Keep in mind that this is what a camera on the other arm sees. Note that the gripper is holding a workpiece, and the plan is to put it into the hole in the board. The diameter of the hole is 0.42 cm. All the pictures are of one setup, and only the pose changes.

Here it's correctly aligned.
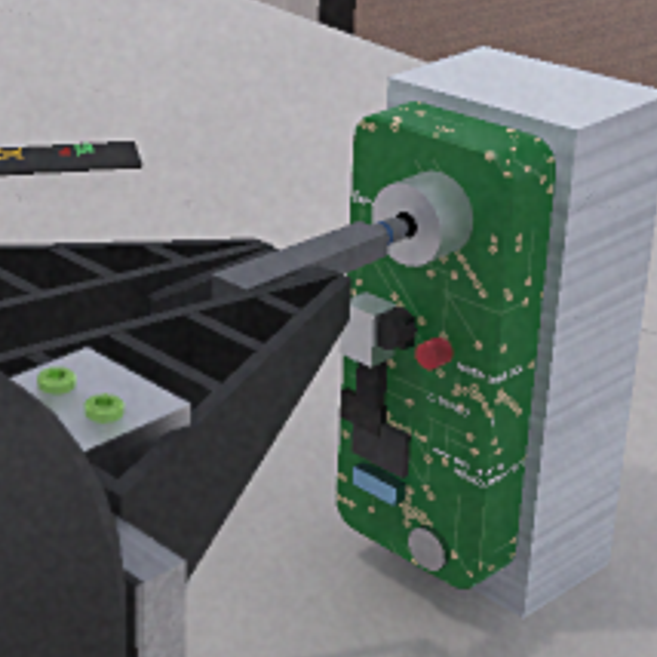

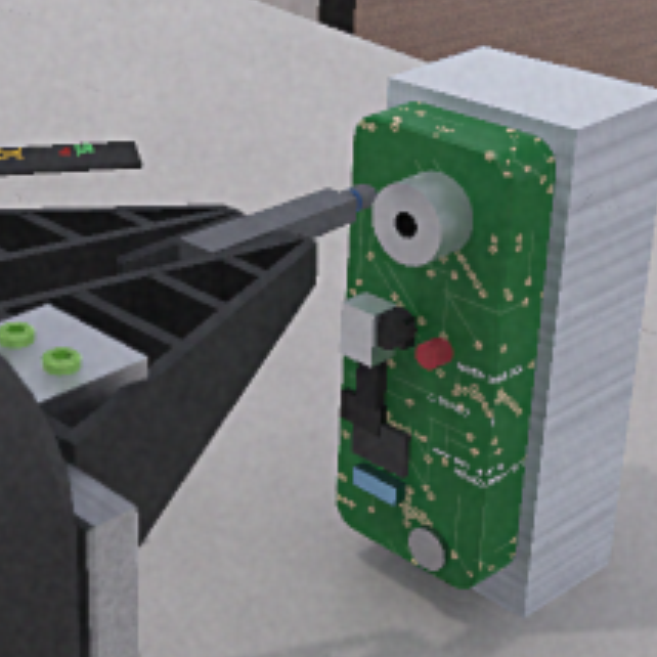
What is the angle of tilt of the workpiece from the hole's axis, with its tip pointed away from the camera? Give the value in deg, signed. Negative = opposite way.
0

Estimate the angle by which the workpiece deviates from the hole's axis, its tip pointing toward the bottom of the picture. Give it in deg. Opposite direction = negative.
0

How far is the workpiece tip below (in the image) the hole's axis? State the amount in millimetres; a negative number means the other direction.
-6

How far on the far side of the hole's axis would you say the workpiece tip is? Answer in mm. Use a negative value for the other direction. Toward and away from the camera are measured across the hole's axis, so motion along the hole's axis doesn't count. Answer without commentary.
1
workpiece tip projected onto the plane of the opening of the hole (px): (383, 188)
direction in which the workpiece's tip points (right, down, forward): [0.81, -0.27, 0.52]

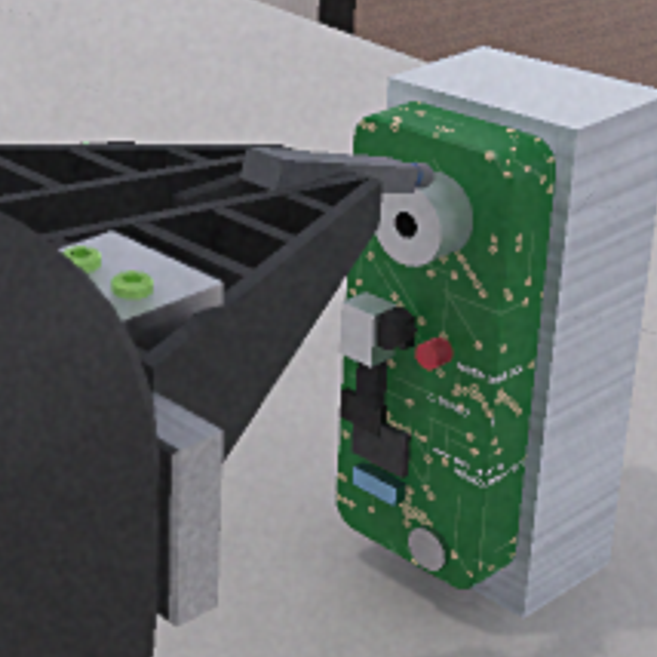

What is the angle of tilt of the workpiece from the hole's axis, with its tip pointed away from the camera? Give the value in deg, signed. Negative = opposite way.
9

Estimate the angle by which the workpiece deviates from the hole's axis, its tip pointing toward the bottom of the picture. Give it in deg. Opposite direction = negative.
14

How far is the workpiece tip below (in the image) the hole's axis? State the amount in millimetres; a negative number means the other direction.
-5

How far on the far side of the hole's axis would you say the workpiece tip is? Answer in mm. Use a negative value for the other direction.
-8
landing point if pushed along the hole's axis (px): (431, 175)
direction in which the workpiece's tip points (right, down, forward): [0.79, 0.00, 0.61]

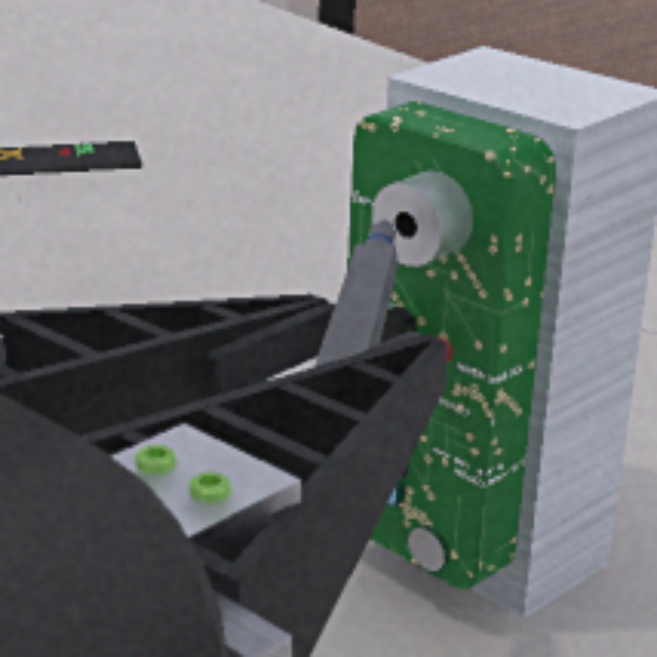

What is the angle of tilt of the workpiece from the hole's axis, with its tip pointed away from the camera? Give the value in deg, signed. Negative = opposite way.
17

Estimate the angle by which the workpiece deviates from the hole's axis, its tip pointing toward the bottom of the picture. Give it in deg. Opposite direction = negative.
-31

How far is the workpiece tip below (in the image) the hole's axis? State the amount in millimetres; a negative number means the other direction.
-1

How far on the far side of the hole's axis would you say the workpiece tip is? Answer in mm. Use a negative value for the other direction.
0
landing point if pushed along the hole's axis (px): (402, 218)
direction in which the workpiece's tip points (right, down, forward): [0.36, -0.63, 0.68]

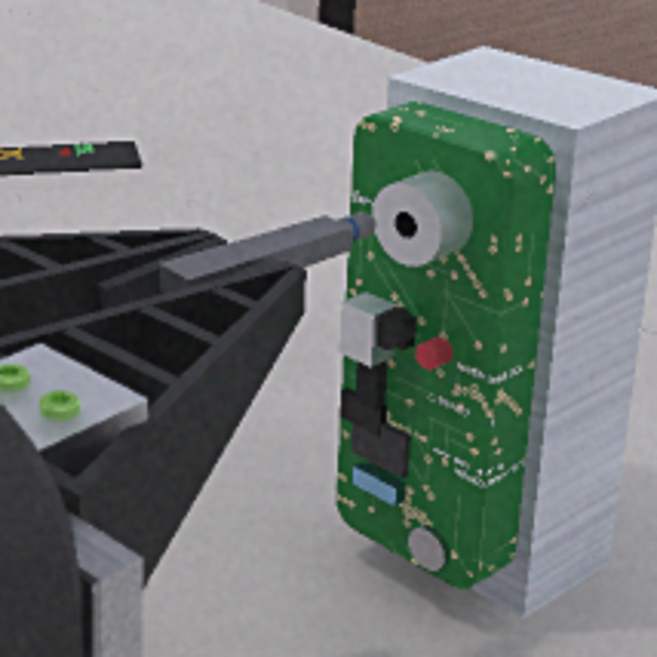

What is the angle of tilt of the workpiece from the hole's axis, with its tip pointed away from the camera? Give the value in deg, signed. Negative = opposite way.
-5

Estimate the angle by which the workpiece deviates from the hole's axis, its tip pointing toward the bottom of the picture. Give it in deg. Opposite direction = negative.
3

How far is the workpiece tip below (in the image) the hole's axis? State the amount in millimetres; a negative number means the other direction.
-2

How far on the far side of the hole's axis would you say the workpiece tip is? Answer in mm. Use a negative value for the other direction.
-2
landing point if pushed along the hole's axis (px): (410, 206)
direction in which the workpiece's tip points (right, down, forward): [0.86, -0.25, 0.45]

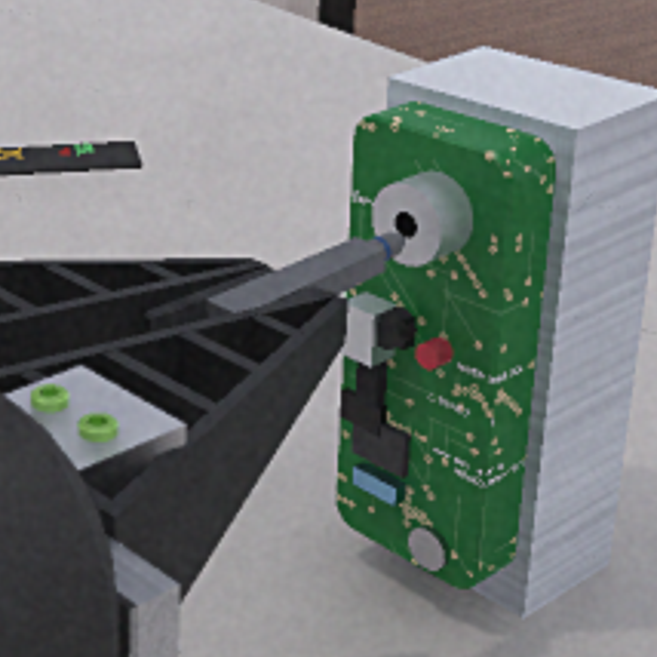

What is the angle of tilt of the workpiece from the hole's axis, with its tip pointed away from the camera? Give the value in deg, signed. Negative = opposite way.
-1

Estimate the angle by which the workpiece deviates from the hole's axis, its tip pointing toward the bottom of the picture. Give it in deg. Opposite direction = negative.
-2

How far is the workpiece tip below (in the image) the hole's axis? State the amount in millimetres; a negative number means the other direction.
2

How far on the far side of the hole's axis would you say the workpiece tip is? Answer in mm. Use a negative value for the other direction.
-1
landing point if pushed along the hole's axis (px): (416, 233)
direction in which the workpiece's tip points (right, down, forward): [0.81, -0.31, 0.50]

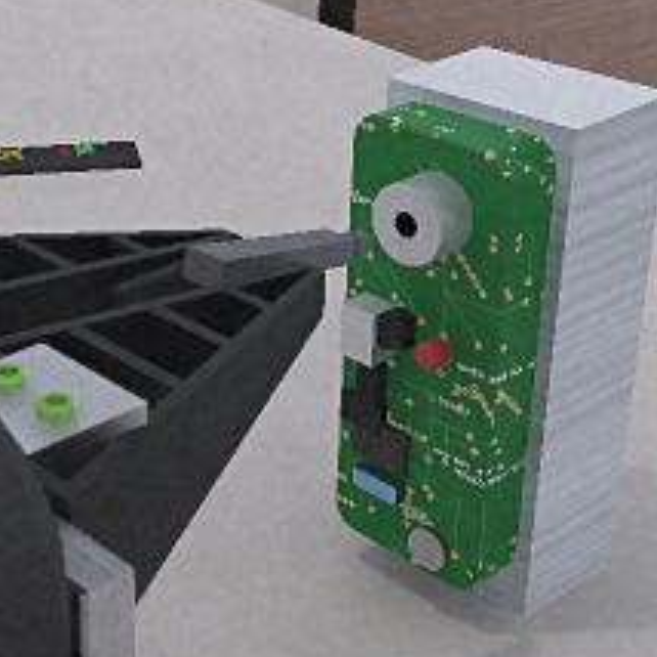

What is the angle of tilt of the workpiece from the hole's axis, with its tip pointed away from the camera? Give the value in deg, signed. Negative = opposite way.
10

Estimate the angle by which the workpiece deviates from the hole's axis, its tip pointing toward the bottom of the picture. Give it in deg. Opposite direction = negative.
7

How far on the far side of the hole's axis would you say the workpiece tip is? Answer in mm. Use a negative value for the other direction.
-1
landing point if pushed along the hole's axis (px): (410, 223)
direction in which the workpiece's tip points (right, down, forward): [0.76, -0.10, 0.65]

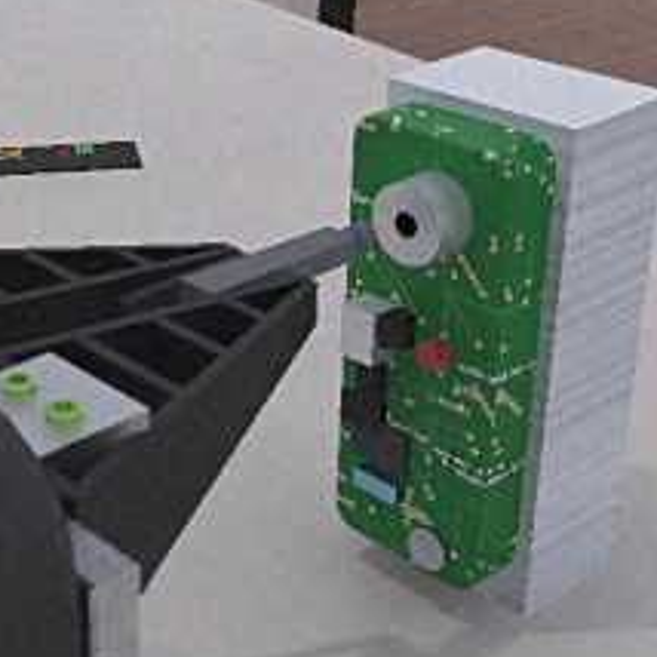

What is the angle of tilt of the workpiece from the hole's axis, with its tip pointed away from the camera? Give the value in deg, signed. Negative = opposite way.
0

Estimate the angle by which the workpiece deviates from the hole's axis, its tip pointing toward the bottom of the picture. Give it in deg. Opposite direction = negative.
0

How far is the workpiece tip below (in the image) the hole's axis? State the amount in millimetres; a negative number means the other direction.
-1

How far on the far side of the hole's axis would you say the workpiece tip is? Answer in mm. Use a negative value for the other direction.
3
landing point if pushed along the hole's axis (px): (387, 224)
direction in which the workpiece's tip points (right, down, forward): [0.81, -0.27, 0.52]
